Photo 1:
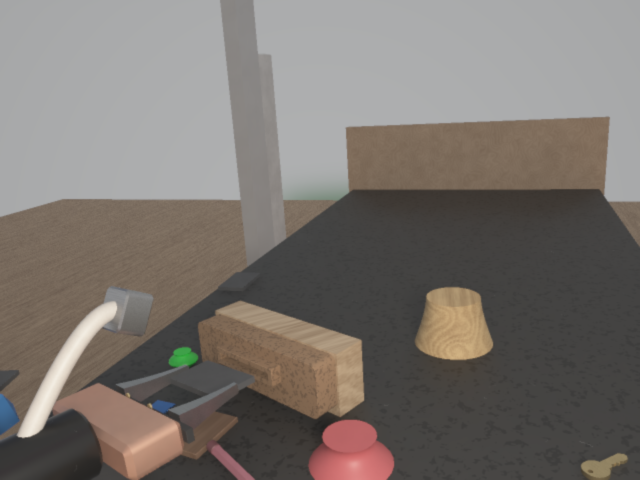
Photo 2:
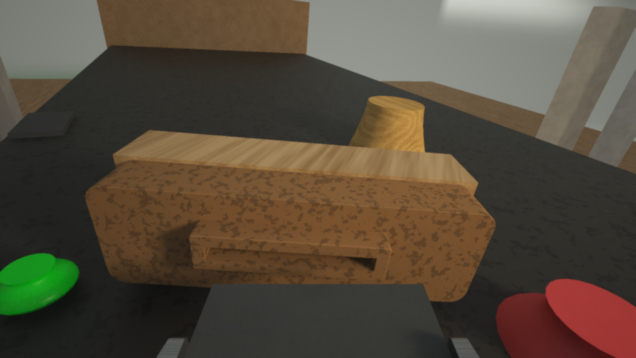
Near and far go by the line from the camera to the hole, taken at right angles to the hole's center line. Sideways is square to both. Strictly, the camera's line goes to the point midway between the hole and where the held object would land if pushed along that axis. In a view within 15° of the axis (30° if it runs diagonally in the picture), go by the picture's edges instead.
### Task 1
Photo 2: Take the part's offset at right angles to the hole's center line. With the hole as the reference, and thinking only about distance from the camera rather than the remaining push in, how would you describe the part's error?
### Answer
Closer to the camera than the target
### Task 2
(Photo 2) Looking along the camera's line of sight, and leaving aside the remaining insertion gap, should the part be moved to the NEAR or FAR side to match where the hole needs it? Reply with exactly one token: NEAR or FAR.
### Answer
FAR
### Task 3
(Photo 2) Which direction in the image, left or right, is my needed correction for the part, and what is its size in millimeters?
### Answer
Left, 10.5 mm
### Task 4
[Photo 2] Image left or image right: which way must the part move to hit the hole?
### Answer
Image left
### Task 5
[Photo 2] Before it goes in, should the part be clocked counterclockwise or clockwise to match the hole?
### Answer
clockwise
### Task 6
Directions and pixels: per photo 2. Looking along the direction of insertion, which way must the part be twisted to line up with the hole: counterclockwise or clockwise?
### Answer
clockwise
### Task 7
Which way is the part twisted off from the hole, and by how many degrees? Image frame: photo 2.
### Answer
Counterclockwise, 5°
